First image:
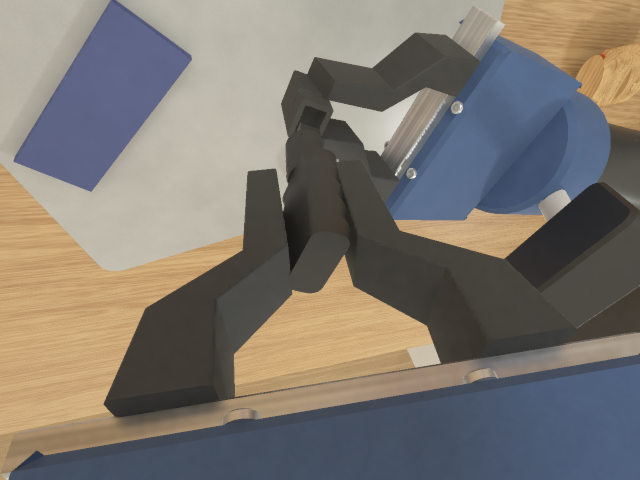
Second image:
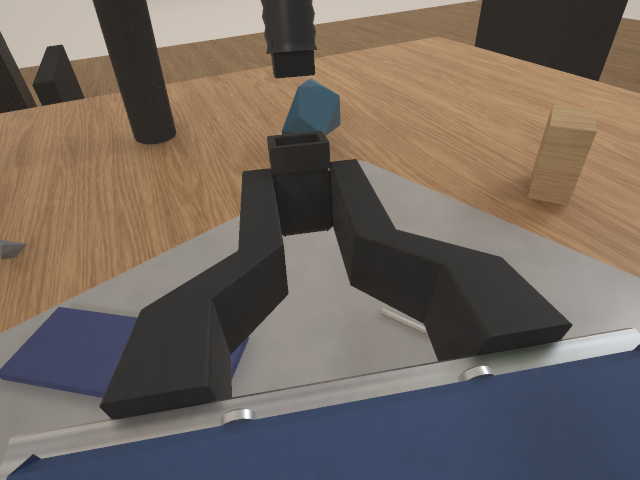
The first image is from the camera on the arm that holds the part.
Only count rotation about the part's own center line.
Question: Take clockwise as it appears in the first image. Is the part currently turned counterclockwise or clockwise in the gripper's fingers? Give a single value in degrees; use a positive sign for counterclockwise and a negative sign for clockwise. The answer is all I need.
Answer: -24
